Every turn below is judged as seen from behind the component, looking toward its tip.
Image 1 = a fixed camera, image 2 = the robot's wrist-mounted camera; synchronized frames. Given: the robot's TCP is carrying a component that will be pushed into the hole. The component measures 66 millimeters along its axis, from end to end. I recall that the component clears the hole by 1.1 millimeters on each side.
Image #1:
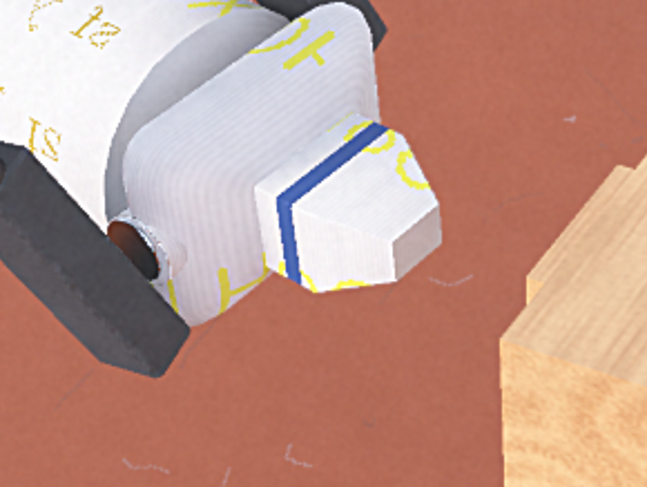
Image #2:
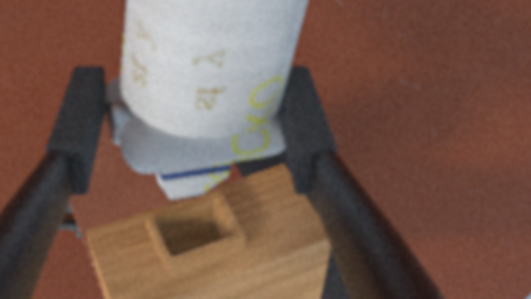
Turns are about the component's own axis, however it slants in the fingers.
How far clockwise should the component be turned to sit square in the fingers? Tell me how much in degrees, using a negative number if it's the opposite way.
19

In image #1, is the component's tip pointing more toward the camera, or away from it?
toward

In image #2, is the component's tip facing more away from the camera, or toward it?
away
